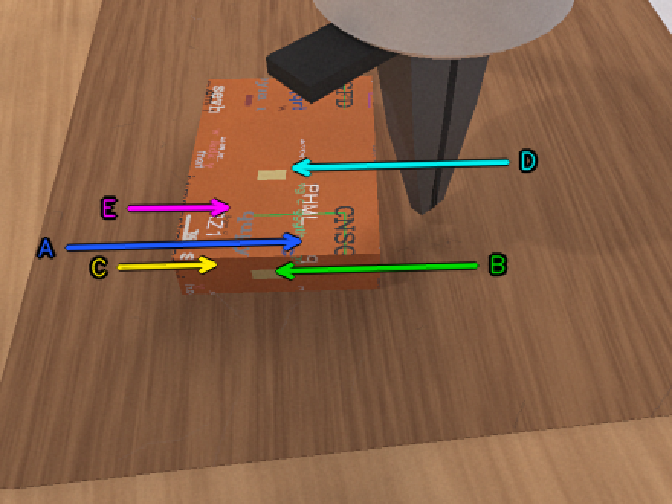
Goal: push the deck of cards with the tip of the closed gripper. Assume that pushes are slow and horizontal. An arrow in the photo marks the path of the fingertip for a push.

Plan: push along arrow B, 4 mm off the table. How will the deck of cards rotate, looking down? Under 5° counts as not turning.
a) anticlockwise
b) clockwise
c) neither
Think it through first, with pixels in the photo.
The push goes from (475, 265) to (279, 271).
In the photo, it goes mostly left.
The center of mass is at (286, 174). Projected to the push's height, it's at (287, 184).
The push's line passes below the center of mass.
Pushing left, below the center of mass, turns it clockwise.
Answer: b
